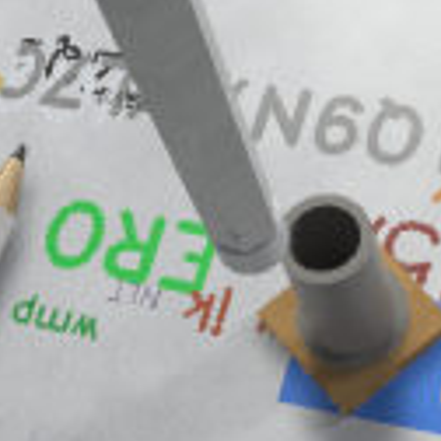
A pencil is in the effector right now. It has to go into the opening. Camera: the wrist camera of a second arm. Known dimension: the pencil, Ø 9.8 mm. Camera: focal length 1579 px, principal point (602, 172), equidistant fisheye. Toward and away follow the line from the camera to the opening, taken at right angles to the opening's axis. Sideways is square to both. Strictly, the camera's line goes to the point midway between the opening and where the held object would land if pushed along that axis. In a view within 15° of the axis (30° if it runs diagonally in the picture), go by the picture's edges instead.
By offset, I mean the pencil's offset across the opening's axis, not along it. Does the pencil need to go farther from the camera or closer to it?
Farther from the camera, by 5.6 mm.
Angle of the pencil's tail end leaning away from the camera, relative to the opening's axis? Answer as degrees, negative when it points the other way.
-5
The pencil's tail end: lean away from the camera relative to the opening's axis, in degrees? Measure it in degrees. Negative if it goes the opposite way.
-5
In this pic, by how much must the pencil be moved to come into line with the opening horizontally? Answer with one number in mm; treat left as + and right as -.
-9.3 mm
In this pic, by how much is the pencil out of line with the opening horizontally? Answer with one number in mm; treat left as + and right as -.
+9.3 mm
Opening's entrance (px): (324, 238)
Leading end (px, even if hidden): (253, 242)
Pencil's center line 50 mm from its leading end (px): (177, 64)
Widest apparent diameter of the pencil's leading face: 59 px
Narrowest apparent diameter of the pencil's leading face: 54 px
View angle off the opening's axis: 27°
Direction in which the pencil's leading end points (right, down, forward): [-0.04, 0.40, 0.91]
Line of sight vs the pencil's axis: 23°
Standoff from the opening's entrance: 17.5 mm
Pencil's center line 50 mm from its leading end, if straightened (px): (158, 35)
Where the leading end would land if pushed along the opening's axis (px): (278, 296)
